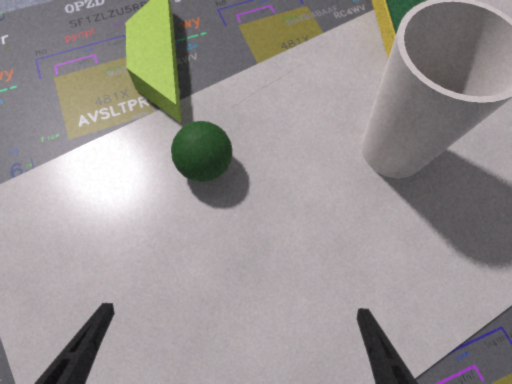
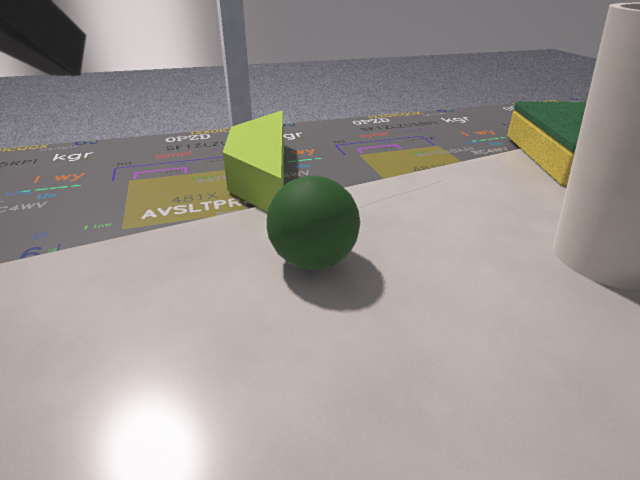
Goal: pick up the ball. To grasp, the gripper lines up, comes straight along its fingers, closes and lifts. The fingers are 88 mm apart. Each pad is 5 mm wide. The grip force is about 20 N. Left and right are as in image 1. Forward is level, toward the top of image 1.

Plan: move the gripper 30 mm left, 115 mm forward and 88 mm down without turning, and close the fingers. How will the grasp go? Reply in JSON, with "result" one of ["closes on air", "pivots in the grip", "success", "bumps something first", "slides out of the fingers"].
{"result": "success"}

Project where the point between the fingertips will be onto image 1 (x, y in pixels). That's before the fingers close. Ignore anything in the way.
(199, 151)

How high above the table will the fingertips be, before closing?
22 mm

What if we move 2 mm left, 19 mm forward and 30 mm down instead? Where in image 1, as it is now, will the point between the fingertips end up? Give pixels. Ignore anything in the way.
(235, 274)

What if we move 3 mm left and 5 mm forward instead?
(228, 296)

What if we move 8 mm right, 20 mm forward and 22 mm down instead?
(256, 268)

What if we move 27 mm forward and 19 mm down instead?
(238, 250)

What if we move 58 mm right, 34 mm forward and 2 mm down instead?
(380, 224)

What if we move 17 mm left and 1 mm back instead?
(187, 314)

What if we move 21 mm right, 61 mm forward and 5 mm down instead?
(286, 166)

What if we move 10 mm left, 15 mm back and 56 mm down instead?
(217, 356)
